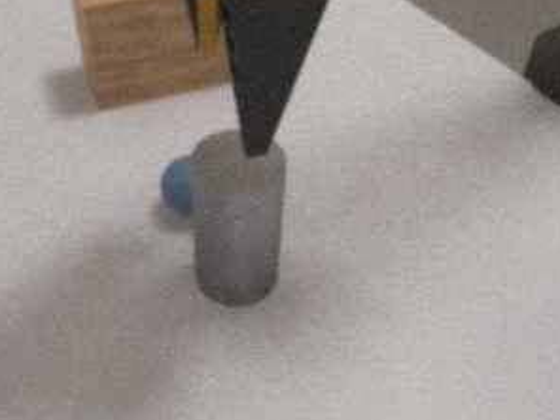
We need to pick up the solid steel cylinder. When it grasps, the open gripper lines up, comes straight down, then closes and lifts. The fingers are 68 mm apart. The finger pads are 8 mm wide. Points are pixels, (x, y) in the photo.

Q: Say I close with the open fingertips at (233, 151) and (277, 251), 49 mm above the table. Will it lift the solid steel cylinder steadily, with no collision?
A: Yes.
